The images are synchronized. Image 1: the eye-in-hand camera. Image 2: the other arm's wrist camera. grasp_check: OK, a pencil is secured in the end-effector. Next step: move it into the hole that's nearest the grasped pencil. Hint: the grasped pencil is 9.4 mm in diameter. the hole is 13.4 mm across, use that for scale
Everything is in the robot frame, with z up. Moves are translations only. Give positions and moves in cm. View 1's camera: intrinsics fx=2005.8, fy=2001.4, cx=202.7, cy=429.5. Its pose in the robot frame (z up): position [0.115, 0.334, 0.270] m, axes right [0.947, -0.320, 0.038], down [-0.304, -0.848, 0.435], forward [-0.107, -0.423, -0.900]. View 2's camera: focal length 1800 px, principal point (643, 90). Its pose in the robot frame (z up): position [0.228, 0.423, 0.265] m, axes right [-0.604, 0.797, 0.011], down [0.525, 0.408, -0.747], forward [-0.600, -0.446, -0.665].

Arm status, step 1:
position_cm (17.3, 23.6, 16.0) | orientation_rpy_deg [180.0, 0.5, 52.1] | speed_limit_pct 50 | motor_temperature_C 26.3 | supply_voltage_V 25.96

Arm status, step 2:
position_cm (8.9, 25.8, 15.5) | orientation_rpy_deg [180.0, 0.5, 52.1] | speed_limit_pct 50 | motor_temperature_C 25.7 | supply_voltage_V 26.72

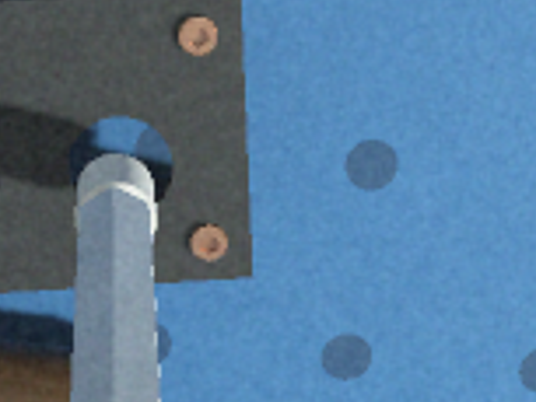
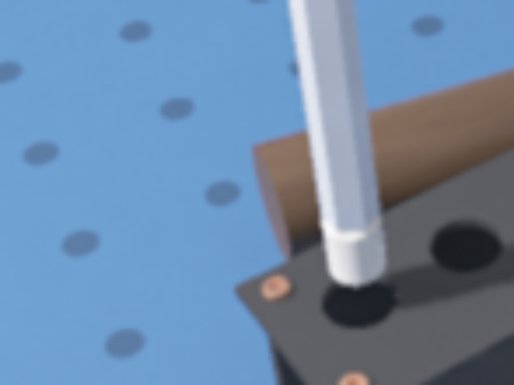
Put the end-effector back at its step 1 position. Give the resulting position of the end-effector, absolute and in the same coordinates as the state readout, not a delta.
(17.3, 23.6, 16.0)
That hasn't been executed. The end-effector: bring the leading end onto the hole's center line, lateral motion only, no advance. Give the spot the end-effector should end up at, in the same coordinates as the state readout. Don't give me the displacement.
(8.9, 25.8, 15.5)
